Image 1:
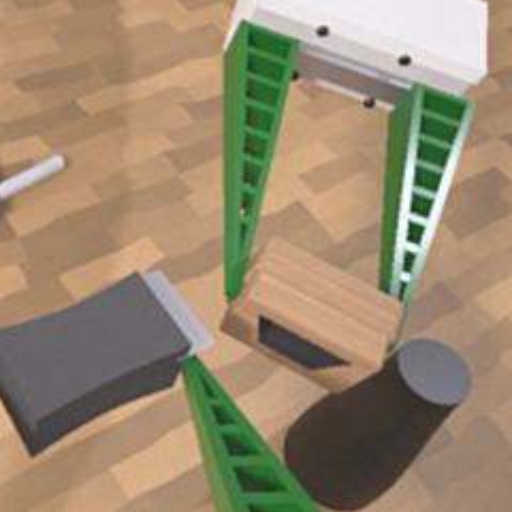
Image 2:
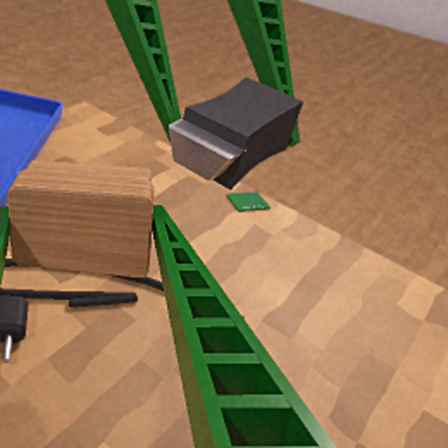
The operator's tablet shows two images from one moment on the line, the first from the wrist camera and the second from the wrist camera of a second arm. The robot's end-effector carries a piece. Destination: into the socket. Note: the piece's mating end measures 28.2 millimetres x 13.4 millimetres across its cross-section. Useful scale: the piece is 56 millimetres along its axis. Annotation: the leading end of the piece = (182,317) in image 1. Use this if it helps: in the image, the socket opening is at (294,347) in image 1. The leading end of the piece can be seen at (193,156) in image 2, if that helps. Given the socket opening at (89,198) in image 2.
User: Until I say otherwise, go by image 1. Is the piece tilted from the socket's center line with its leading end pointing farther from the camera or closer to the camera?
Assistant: farther

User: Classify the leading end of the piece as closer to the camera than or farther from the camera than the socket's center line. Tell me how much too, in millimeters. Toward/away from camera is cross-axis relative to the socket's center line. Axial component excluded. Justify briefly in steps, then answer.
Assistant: Image 1: leading end at (182,317), socket at (294,347)
Image 2: leading end at (193,156), socket at (89,198)
Let g be the gap along the axis, d the offset away from image 1's camera, and s the offset to the right in image 1
s ≈ -34.0 mm
In image 1 it looks 3.3 mm out along the axis: 0.87 g + 0.49 d + 0.04 s = 3.3
In image 2 it looks 27.1 mm out along the axis: 0.51 g - 0.86 d - 0.07 s = 27.1
Solving: g = 16.2 mm, d = -19.2 mm
Final answer: 19.2 mm closer

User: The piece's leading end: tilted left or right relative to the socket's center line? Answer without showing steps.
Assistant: right

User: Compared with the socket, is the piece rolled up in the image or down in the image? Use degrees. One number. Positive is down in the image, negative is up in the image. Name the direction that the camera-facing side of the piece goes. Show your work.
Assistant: Across its leading end, its midline runs from (157,284) to (208,351)
Matched to the socket, that would run from (159,281) to (205,354)
So it's rolled about 10° up in the image
Final answer: -10

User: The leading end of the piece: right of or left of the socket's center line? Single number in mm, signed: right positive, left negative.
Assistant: -34.0
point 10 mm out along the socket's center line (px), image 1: (284,374)
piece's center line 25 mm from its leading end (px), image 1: (110,350)
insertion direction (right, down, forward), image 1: [0.46, -0.75, 0.48]
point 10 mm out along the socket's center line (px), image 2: (93,185)
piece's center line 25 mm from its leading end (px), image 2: (228,135)
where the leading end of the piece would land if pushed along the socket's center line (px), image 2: (194,176)
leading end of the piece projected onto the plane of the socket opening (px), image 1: (202,274)
